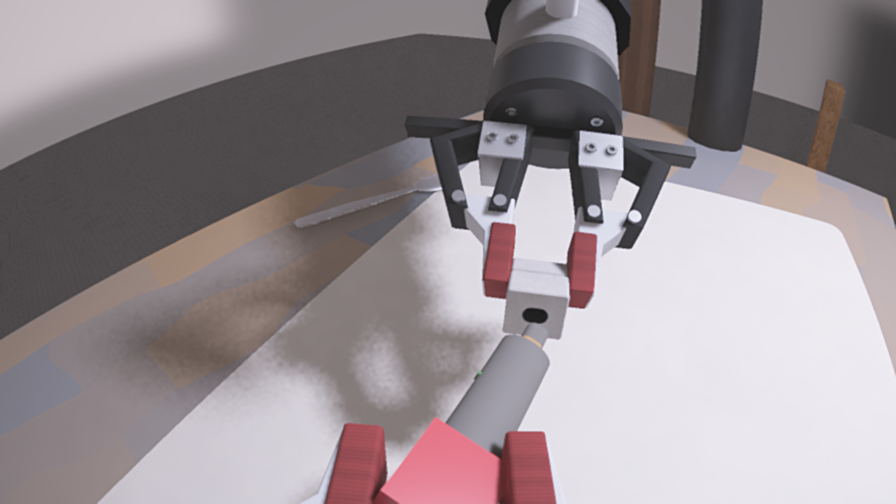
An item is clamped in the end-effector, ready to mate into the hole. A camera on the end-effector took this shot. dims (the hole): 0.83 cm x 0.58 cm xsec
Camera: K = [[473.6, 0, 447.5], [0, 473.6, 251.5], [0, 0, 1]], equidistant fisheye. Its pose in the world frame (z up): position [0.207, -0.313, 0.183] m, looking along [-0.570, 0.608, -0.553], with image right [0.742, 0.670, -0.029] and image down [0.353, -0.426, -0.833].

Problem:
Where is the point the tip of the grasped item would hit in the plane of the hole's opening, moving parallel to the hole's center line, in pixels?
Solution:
(538, 313)

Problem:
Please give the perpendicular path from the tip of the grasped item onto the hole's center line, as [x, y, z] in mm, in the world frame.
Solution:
[-0.9, -0.7, -0.9]

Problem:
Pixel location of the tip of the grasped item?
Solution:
(537, 331)

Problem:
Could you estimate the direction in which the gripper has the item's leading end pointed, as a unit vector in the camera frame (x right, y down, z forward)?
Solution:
[0.44, -0.39, 0.80]

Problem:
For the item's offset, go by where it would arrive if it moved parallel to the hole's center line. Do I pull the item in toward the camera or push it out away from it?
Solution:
Push it out away from the camera, 0.9 mm.

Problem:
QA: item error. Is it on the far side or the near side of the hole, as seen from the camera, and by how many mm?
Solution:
Near side, 0.9 mm

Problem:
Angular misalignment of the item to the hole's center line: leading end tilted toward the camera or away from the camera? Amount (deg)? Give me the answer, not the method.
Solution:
Away, 1°

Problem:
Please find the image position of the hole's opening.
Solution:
(535, 315)

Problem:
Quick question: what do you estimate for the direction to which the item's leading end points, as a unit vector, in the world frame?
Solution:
[-0.27, 0.95, -0.13]

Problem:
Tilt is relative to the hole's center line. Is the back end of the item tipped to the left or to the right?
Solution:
left

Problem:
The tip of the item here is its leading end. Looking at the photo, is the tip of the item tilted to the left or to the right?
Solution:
To the right.

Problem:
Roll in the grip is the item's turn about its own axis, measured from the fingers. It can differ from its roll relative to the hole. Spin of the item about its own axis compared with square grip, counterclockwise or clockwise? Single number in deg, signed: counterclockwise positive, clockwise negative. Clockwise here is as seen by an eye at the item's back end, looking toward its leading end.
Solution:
-21

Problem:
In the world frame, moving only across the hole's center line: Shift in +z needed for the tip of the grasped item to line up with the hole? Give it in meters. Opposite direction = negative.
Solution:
-0.0009

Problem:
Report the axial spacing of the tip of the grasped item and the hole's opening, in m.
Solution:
0.0098 m

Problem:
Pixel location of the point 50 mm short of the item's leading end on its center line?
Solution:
(470, 446)

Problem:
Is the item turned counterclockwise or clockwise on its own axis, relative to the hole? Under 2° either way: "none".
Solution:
Clockwise

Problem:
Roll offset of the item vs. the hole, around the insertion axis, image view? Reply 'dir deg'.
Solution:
cw 21
